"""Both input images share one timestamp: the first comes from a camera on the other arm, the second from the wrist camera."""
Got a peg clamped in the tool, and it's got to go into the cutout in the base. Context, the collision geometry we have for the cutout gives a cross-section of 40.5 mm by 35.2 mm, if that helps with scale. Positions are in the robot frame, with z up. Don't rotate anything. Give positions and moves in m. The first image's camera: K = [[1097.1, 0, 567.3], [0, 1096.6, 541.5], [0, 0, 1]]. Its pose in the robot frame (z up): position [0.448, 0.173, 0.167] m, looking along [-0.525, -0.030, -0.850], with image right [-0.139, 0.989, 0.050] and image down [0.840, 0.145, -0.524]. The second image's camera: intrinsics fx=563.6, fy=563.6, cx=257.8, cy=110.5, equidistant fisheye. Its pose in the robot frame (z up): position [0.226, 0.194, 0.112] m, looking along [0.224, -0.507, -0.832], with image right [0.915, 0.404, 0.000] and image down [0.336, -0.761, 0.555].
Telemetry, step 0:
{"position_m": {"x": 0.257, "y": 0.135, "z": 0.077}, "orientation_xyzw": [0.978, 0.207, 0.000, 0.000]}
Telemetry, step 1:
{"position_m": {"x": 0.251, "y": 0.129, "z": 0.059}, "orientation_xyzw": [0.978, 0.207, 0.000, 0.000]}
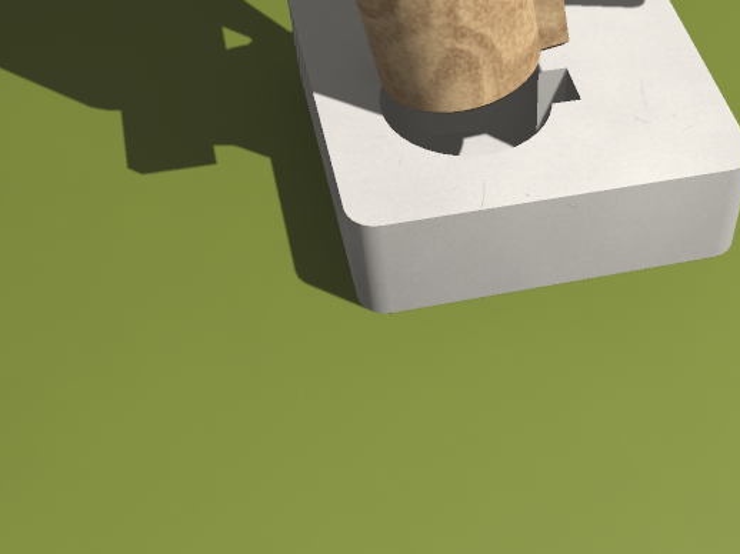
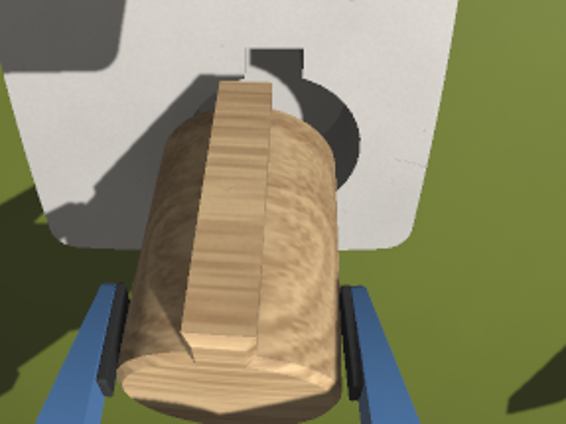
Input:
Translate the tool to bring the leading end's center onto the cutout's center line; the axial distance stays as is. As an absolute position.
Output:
{"x": 0.255, "y": 0.131, "z": 0.059}
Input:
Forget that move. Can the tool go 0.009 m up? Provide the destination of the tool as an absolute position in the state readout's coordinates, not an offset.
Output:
{"x": 0.251, "y": 0.129, "z": 0.068}
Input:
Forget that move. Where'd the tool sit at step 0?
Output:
{"x": 0.257, "y": 0.135, "z": 0.077}
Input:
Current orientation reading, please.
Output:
[0.978, 0.207, 0.000, 0.000]
